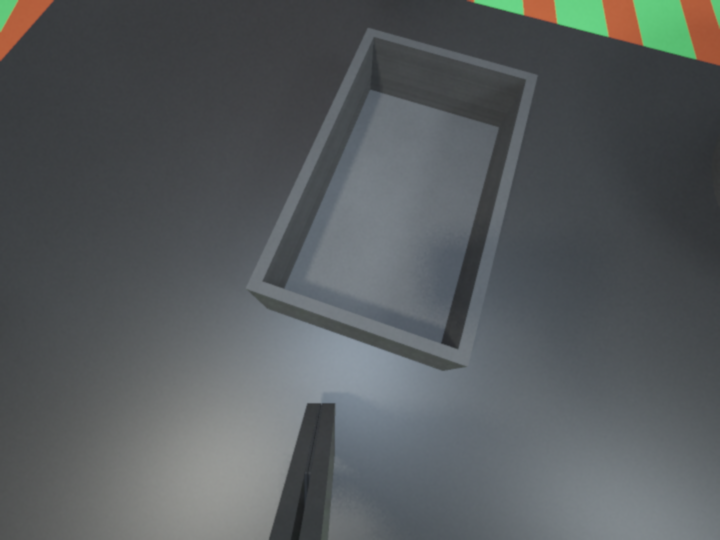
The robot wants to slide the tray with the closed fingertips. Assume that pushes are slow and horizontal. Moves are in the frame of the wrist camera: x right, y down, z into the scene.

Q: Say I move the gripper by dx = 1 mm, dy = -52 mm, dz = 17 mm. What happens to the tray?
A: It slides, and turns clockwise by about 10° (seen from above).

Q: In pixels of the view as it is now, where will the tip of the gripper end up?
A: (328, 277)

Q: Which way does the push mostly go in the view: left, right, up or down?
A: up

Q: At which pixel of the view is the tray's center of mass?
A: (401, 196)

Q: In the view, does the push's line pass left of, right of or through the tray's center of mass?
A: Left of it

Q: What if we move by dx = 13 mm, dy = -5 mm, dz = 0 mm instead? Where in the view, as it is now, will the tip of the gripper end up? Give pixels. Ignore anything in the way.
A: (360, 412)
